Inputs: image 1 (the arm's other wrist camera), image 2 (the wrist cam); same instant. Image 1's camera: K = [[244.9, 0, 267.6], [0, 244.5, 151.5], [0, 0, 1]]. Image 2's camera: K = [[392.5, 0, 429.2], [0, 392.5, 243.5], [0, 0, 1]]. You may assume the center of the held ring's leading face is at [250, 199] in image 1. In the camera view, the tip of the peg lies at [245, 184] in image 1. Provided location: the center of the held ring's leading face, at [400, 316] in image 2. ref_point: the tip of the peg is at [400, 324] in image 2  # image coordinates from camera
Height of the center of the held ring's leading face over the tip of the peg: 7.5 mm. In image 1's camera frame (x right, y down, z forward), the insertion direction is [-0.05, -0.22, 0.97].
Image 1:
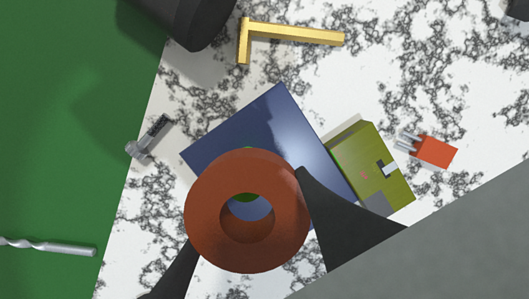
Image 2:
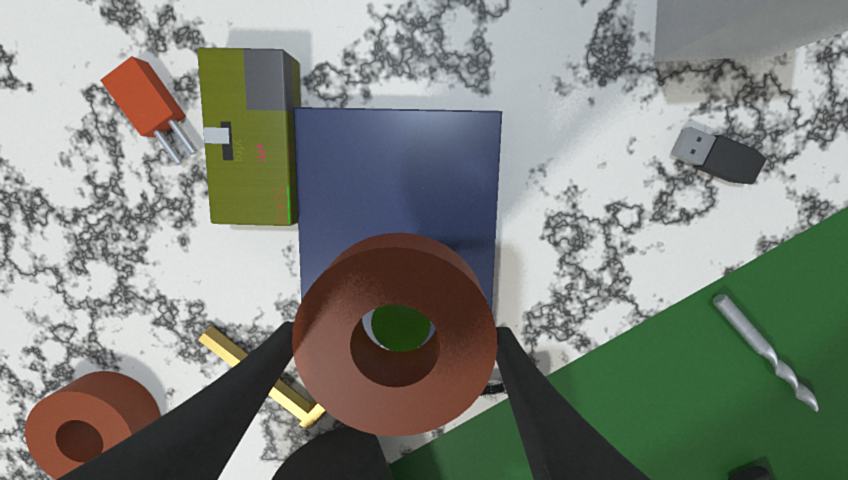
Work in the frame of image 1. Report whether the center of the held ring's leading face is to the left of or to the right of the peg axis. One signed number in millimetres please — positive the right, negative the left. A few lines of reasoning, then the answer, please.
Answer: Leading end at [250, 199], peg at [245, 184]
Gap along the axis ≈ 7.5 mm
Pushed straight on, it lands at [250, 193]
Its miss has a component of 6.4 px to the right
Scale that way ≈ 2.04 px/mm
Offset = 6.4 / 2.04 = 3.1 mm
So: 3.1

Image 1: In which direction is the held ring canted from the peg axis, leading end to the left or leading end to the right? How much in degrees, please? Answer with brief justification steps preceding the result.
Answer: Leading end at [250, 199]
10 mm back along its center line: [248, 209]
If it were straight, that would be at [249, 209]
The difference has a component of 0.9 px to the left
At about 2.36 px/mm, that's 0.9 / 2.36 = 0.4 mm
Its tail end leans asin(0.4 / 10) = 2° that way, so its leading end points to the right
So: 2 degrees right

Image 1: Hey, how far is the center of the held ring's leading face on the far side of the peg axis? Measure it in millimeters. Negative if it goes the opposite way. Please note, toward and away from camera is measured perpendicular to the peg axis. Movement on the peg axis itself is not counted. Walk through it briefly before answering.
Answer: Image 1: leading end at [250, 199], peg at [245, 184]
Image 2: leading end at [400, 316], peg at [400, 324]
Let g be the gap along the axis, d the offset away from image 1's camera, and s the offset to the right in image 1
s ≈ 3.1 mm
In image 1 it looks 6.5 mm out along the axis: 0.35 g + 0.94 d - 0.03 s = 6.5
In image 2 it looks -1.9 mm out along the axis: 0.39 g - 0.81 d - 0.44 s = -1.9
Solving: g = 7.4 mm, d = 4.2 mm
So: 4.2
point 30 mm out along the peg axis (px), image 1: [241, 213]
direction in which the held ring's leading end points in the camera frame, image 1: [-0.01, -0.21, 0.98]
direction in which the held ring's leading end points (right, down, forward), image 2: [-0.01, -0.21, 0.98]
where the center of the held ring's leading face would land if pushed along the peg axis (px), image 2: [402, 308]

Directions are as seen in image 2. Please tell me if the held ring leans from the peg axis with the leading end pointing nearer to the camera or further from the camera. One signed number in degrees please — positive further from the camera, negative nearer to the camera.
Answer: -1
